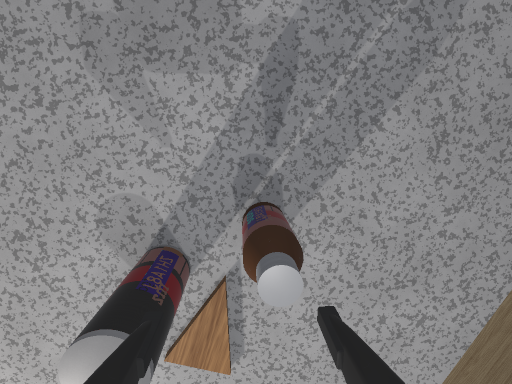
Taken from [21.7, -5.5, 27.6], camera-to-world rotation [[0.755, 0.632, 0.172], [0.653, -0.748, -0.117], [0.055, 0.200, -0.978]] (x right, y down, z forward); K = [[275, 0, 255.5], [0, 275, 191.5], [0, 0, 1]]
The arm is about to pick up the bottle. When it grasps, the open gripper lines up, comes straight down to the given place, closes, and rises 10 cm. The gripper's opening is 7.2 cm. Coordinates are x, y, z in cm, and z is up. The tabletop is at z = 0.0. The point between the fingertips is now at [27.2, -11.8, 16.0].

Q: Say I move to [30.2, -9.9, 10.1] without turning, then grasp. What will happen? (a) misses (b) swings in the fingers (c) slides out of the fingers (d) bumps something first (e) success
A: e

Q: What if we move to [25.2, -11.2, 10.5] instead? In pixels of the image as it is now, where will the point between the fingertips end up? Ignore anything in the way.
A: [225, 238]

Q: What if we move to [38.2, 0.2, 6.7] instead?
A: [439, 216]

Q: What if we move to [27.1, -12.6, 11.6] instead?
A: [233, 278]

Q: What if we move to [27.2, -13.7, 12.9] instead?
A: [220, 305]
